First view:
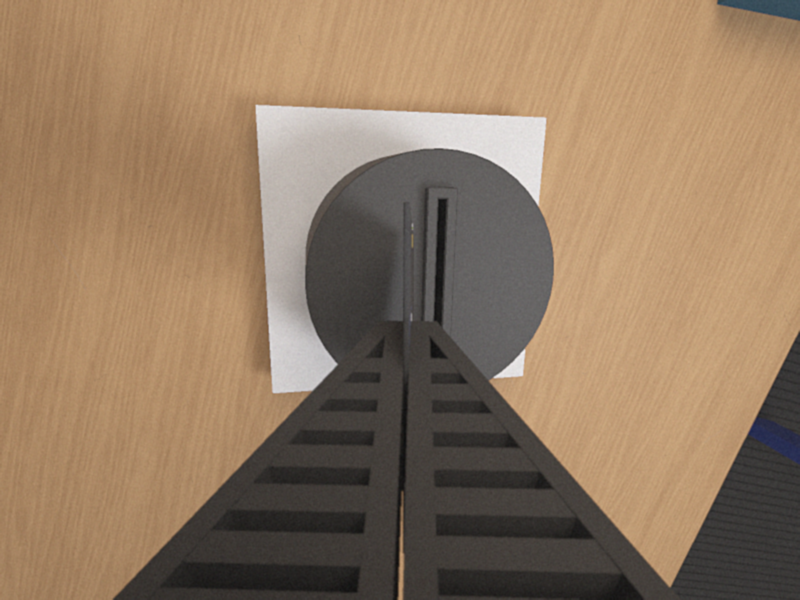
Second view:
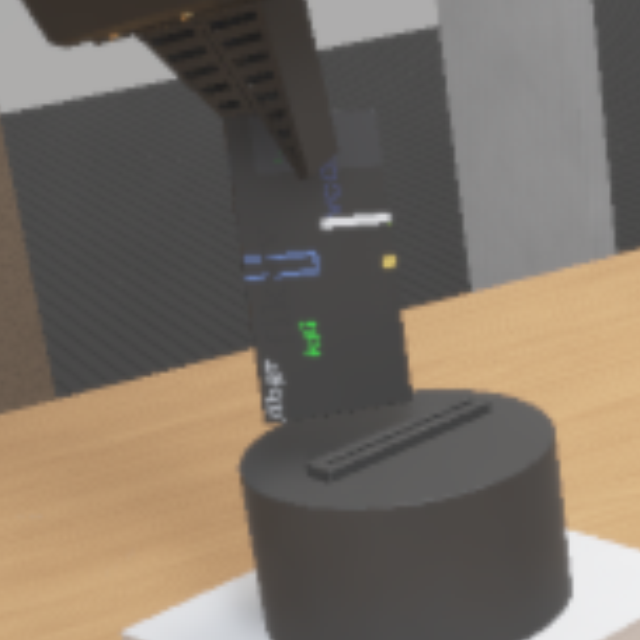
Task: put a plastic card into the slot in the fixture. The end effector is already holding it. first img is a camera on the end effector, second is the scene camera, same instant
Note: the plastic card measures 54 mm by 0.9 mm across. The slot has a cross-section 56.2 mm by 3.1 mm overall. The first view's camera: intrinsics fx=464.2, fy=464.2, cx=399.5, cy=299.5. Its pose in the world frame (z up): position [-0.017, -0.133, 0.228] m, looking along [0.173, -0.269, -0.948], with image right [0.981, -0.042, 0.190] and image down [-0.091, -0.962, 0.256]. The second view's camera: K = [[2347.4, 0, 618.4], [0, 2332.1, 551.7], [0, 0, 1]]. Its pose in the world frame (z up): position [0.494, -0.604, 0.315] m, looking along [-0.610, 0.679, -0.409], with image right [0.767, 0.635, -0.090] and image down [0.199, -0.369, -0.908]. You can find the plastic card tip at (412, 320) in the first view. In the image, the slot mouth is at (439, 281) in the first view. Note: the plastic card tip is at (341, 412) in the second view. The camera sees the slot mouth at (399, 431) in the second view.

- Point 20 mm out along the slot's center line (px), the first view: (457, 295)
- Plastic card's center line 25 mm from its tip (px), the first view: (411, 330)
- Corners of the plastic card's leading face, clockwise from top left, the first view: (411, 243), (414, 243), (413, 395), (410, 395)
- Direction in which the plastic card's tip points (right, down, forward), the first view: [0.04, -0.06, 1.00]
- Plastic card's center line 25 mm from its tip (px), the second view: (329, 326)
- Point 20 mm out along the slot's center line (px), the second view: (390, 366)
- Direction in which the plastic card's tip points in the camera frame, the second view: [0.12, 0.99, 0.12]
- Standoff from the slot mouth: 7 mm
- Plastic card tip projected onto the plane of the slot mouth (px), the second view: (344, 436)
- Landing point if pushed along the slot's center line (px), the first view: (407, 314)
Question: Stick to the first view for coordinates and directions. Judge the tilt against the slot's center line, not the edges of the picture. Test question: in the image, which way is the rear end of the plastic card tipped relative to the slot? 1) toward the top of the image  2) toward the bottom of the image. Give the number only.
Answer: 1
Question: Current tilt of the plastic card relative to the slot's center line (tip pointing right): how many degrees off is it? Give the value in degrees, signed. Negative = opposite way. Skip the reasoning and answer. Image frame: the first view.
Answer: 13
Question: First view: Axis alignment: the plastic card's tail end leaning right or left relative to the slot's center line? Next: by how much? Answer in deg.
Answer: Left, 13°
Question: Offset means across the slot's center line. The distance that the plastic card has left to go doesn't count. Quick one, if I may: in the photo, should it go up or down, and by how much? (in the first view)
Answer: Up, 11 mm
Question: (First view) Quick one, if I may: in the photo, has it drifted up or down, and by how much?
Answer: Down, 11 mm
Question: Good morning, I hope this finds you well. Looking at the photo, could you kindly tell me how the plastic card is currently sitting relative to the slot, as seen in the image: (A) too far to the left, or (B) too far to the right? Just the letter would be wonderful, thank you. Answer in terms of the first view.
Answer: A
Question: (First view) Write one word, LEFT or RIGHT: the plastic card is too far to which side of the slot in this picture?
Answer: LEFT
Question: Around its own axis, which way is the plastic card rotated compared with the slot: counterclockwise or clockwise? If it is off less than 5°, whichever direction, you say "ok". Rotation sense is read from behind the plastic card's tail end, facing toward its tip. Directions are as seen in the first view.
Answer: ok
